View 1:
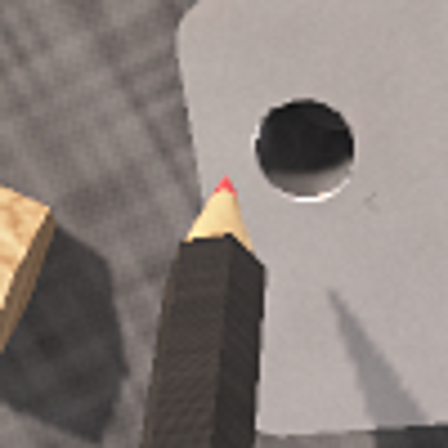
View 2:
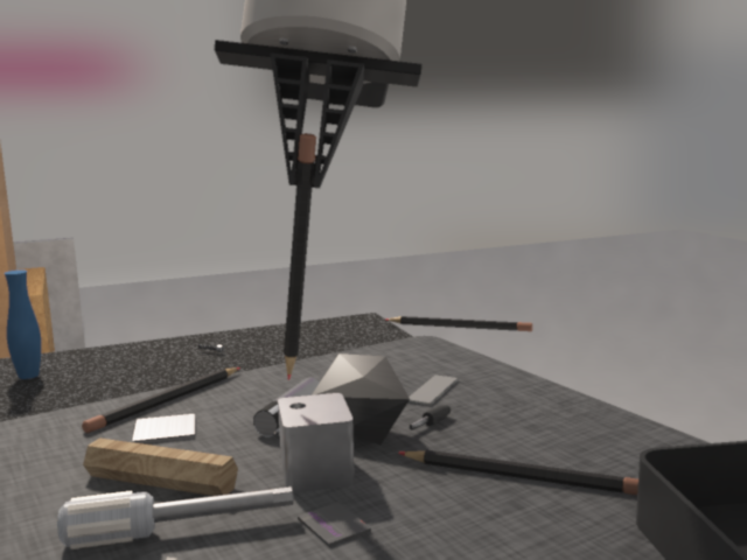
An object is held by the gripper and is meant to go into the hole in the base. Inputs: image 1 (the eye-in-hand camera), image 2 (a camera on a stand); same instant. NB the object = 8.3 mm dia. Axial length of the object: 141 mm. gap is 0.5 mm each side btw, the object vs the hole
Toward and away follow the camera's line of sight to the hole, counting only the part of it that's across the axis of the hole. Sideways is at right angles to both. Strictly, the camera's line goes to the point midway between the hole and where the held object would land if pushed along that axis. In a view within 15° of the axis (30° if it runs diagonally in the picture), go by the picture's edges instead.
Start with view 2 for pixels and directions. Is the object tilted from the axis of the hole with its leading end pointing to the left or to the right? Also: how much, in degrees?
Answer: Left, 7°
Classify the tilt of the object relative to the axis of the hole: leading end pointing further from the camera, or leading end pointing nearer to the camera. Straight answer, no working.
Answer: Further
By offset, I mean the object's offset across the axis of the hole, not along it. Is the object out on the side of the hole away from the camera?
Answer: Yes
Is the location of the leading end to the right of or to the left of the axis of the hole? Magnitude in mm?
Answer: Left, 4.4 mm
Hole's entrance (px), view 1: (304, 150)
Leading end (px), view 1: (226, 181)
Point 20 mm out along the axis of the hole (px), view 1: (269, 217)
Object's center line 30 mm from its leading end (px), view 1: (205, 367)
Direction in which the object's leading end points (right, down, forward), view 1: [0.02, -0.59, 0.81]
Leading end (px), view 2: (288, 379)
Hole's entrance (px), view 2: (297, 405)
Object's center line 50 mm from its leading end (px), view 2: (295, 299)
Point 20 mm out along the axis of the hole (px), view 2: (296, 372)
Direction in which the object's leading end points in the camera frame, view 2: [-0.11, 0.92, 0.37]
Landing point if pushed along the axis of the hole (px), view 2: (290, 405)
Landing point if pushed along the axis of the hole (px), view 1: (256, 132)
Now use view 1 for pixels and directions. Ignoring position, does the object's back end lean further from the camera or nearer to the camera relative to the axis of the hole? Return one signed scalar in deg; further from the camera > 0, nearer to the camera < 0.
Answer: 5
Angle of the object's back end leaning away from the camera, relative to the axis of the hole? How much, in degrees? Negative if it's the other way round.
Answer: 5
